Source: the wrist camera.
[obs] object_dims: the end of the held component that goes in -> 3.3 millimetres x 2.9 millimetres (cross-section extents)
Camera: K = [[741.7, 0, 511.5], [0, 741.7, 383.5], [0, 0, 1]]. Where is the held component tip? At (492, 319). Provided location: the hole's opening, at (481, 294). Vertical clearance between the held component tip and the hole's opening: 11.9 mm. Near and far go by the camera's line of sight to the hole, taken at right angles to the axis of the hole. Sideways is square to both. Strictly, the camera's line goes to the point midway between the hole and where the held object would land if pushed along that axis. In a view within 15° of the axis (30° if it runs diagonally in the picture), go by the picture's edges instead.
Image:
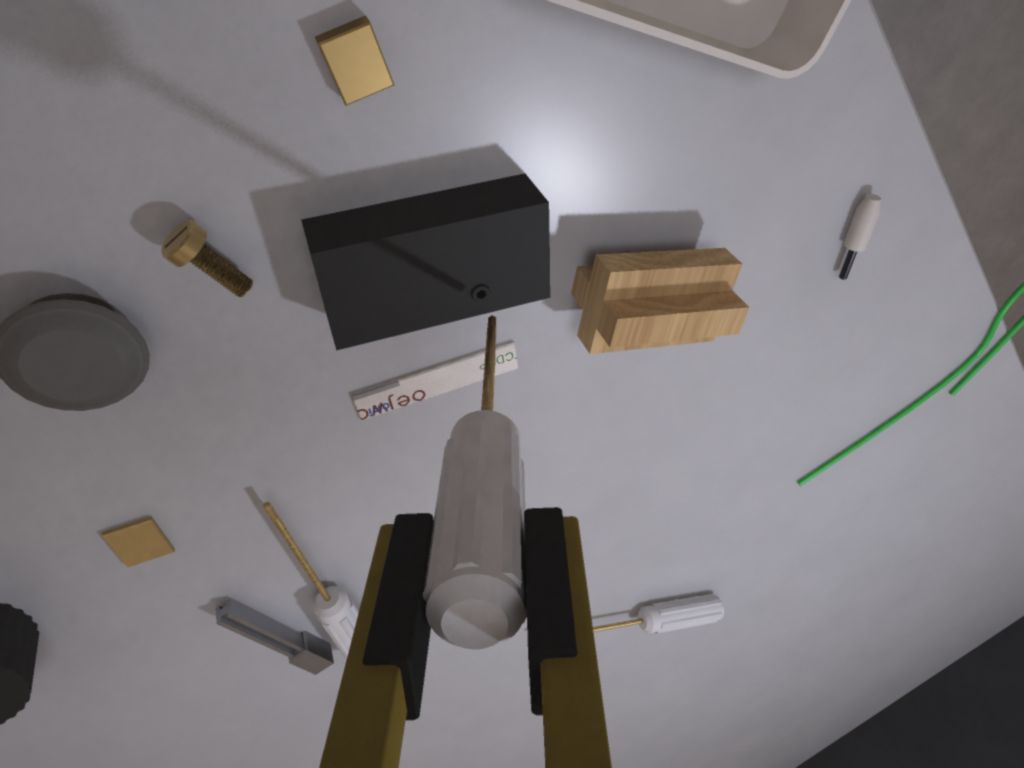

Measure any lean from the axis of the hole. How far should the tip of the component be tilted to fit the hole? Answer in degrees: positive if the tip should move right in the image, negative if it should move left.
-11.3°

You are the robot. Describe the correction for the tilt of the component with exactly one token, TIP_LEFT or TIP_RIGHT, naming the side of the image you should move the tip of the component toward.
TIP_LEFT

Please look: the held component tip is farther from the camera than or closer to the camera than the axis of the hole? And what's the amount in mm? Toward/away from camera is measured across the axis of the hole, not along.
2.8 mm farther

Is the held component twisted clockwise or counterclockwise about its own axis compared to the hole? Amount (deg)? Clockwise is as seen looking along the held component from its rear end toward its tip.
Hard to tell from this view: probably between 29.0° clockwise and 3.0° counterclockwise. I'd look again from closer, or from another side.

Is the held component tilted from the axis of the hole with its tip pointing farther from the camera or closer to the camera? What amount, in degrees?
21.6° farther

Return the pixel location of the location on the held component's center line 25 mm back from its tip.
(490, 347)

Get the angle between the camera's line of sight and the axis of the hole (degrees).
37.8

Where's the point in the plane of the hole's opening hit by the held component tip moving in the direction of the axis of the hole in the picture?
(482, 301)
